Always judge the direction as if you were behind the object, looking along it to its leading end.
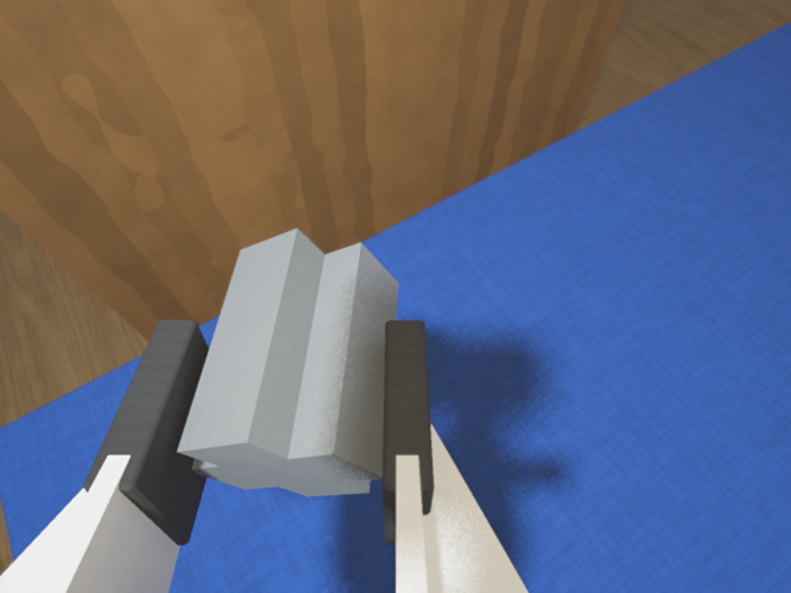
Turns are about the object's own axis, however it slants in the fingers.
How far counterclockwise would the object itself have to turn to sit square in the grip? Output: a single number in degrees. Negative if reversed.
-30
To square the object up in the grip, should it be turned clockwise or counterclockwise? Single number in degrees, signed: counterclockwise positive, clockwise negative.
-30
